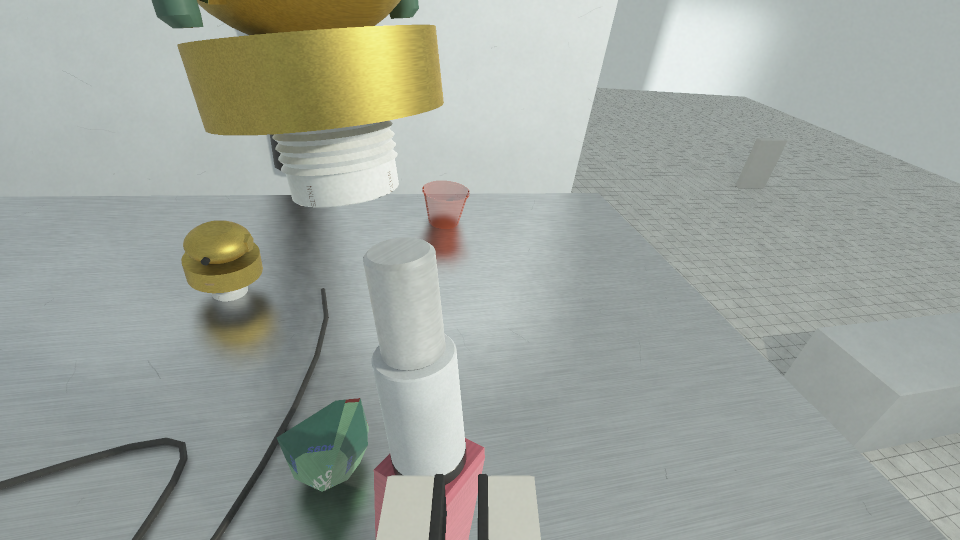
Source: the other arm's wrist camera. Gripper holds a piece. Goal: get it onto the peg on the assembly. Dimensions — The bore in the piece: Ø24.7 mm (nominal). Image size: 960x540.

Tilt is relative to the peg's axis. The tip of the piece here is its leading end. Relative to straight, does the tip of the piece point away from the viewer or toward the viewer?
toward

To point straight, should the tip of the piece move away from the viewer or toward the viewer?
away

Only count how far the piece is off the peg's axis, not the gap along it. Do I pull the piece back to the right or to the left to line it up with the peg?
right

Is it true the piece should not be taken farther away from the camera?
No

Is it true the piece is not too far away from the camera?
Yes
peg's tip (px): (398, 250)
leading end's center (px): (347, 190)
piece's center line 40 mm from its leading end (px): (311, 21)
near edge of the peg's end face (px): (402, 263)
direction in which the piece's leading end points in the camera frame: [0.08, 0.89, 0.44]
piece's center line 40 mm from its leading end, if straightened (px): (313, 21)
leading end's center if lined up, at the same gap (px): (387, 175)
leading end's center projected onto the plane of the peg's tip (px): (362, 270)
